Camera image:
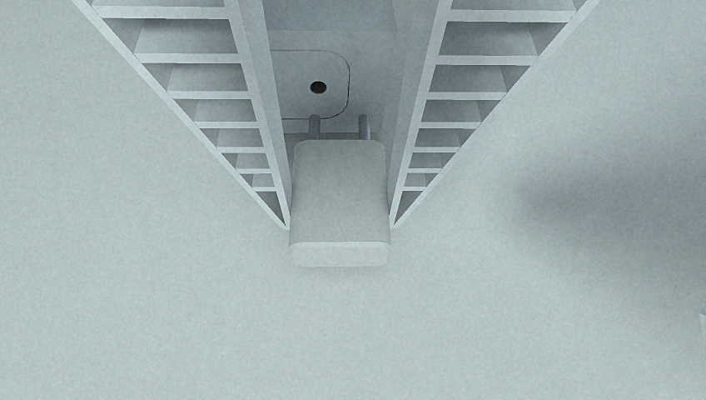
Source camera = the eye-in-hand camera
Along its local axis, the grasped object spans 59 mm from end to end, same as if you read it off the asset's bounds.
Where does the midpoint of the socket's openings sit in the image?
(291, 87)
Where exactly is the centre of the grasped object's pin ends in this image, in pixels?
(339, 117)
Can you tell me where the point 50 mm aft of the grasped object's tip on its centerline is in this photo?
(339, 233)
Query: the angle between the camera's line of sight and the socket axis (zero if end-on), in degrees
43 deg
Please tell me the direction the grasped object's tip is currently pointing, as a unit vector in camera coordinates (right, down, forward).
[-0.02, -0.86, 0.51]
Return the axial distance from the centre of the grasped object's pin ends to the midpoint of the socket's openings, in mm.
2.2 mm
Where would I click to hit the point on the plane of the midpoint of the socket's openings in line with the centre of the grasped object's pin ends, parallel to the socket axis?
(339, 112)
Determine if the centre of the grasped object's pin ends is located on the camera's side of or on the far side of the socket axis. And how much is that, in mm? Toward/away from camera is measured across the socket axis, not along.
Far side, 13.2 mm
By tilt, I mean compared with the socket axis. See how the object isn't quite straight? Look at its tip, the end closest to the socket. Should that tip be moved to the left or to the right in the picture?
Left
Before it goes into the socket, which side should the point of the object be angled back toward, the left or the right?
It should be angled back toward the left.
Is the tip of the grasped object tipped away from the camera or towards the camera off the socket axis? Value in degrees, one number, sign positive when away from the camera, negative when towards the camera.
-2
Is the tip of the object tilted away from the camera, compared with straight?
No
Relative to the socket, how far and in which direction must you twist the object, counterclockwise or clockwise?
Twist it 2° clockwise.
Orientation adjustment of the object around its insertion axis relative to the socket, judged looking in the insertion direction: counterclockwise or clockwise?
clockwise
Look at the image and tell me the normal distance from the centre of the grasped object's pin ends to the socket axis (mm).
21.8 mm
